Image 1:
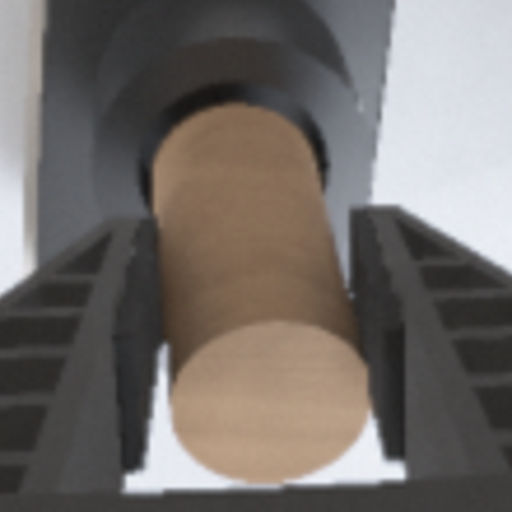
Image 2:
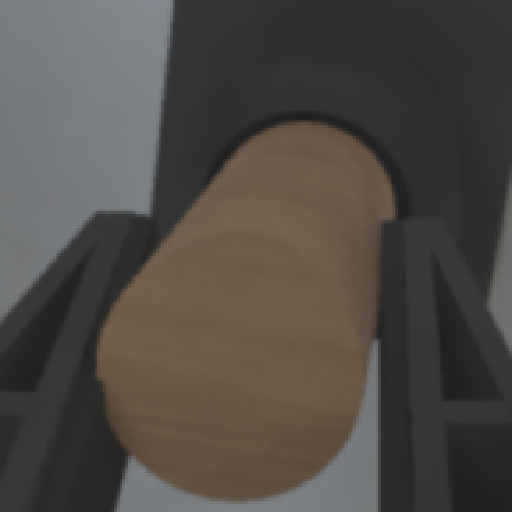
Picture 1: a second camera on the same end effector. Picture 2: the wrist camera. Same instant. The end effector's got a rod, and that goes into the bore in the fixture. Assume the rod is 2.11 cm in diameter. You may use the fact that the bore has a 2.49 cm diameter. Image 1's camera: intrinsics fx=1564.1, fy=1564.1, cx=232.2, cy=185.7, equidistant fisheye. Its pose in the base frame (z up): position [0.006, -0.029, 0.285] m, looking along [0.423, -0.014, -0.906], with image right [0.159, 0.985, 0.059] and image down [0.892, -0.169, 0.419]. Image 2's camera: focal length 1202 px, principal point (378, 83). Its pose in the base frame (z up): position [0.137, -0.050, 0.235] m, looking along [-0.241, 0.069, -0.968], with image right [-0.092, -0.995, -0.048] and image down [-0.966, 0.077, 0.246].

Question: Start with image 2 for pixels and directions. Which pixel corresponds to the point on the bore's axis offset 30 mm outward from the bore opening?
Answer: (272, 324)
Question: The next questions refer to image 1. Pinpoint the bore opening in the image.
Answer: (233, 171)
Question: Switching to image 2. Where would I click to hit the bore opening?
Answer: (305, 212)
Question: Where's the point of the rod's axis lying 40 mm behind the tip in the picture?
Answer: (246, 338)
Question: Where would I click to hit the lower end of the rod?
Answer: (305, 210)
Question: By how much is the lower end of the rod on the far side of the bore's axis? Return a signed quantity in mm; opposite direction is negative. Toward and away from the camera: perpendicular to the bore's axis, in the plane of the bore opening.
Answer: -0.6
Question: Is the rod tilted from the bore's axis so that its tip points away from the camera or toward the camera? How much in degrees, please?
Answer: away, 4.3 degrees
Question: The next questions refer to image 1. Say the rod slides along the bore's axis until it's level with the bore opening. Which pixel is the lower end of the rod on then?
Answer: (233, 175)
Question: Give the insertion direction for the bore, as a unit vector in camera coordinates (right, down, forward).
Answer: [-0.06, -0.42, 0.91]
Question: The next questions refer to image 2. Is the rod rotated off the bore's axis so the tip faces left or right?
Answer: right
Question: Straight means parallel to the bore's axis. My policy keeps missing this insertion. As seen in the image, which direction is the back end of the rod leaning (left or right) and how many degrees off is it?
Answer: Left, 2.2 degrees
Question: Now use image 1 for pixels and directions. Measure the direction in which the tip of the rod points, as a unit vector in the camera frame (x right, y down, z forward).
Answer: [-0.08, -0.49, 0.87]
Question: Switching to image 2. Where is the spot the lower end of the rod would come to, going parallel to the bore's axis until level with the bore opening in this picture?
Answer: (305, 207)
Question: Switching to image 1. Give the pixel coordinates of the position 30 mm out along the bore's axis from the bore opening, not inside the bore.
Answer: (249, 281)
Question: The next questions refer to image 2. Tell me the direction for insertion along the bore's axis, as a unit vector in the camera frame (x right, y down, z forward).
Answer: [0.05, -0.25, 0.97]
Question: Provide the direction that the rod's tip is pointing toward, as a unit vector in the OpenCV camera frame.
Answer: [0.06, -0.17, 0.98]
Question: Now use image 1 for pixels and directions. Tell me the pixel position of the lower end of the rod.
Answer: (234, 178)
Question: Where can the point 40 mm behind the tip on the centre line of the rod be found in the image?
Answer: (264, 361)
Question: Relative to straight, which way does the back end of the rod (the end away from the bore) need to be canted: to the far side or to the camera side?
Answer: Camera side
